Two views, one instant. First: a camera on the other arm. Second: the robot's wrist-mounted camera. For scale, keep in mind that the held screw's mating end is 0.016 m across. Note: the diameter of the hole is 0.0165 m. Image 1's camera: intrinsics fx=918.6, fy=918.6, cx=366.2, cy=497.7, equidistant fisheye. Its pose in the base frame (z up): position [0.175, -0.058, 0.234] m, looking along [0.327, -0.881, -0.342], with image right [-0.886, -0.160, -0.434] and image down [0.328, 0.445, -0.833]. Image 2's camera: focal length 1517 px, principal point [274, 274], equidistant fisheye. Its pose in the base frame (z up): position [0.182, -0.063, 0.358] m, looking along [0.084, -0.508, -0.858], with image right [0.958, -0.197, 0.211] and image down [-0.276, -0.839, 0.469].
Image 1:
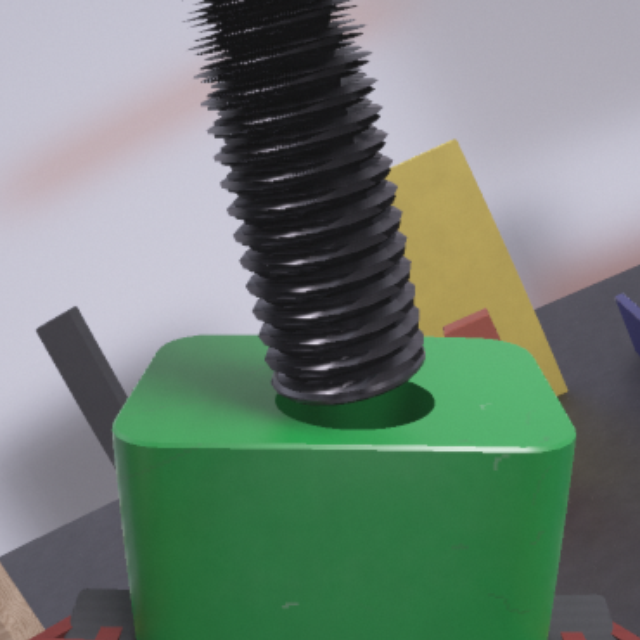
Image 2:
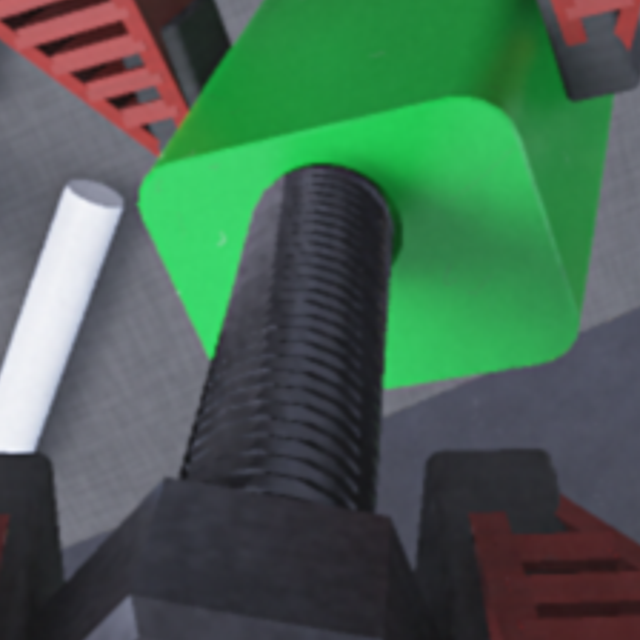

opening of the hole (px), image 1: [355, 399]
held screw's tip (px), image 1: [349, 370]
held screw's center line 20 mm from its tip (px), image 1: [307, 177]
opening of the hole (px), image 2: [330, 227]
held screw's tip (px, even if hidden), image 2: [322, 229]
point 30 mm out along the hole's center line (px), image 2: [260, 389]
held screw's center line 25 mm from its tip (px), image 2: [304, 332]
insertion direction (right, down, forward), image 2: [0.25, -0.54, 0.80]
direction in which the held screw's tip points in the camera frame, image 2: [0.09, -0.41, 0.91]
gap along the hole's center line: 3.7 mm
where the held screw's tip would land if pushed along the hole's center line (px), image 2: [329, 212]
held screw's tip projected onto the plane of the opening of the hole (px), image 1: [349, 405]

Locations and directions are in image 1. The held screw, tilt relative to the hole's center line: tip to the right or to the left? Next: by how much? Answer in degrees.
12 degrees right

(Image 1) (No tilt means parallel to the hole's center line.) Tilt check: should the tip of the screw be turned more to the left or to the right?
left

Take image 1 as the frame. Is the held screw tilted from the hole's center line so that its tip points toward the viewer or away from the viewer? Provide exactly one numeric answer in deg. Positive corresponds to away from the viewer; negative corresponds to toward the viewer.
6

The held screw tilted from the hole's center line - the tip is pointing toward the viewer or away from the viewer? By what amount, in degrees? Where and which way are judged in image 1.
6 degrees away

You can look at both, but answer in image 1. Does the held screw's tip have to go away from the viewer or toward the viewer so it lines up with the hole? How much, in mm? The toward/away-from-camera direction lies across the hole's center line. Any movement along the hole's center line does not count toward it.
1.9 mm away

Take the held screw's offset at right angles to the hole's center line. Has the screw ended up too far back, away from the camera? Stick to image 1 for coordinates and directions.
No

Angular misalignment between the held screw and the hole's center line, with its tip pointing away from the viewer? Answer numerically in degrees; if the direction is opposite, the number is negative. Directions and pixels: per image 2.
12

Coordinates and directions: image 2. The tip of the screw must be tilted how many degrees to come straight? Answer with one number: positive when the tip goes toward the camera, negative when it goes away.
+12°

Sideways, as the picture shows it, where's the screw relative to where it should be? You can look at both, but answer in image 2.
Too far left

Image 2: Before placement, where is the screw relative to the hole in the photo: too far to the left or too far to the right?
It's too far to the left.

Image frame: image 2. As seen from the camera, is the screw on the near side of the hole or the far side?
near

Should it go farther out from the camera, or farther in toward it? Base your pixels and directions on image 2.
Farther out from the camera, 1.8 mm.
